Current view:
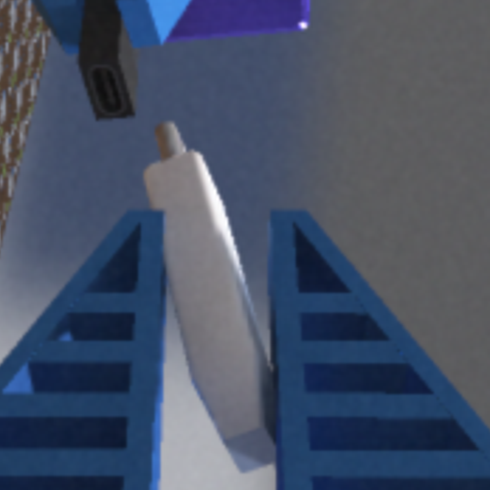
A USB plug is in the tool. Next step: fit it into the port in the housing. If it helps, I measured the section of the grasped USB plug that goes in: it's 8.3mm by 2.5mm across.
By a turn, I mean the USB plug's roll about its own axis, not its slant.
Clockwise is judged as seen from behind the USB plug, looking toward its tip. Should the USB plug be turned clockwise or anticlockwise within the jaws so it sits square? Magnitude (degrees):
clockwise, 15 degrees
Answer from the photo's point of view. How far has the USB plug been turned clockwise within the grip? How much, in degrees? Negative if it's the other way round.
-15
